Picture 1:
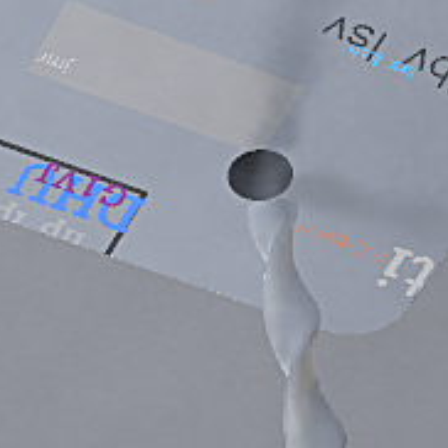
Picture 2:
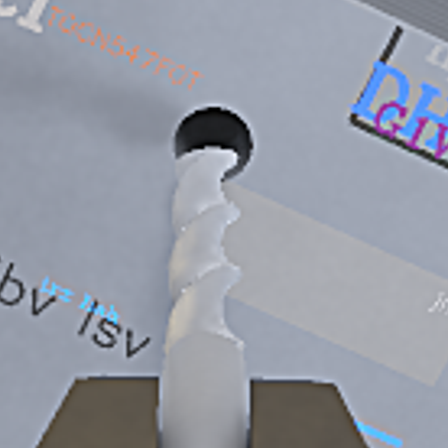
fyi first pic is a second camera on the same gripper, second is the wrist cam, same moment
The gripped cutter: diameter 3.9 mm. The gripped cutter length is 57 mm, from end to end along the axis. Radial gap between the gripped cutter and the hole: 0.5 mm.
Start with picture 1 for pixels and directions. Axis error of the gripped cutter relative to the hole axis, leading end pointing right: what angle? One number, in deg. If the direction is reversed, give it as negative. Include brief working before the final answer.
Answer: Leading end at [271, 208]
10 mm back along its center line: [292, 317]
If it were straight, that would be at [292, 317]
The difference has a component of 0.0 px right
At about 14.85 px/mm, that's 0.0 / 14.85 = 0.0 mm
Its back end leans asin(0.0 / 10) = 0° that way
Final answer: 0
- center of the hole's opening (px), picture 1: [260, 175]
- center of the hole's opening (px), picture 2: [213, 145]
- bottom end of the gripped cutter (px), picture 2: [206, 162]
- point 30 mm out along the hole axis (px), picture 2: [212, 329]
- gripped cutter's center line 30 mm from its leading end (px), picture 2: [204, 356]
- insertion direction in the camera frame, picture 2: [0.00, -0.32, 0.95]
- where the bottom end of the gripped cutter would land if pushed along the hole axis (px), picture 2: [206, 145]
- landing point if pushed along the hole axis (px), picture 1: [265, 175]
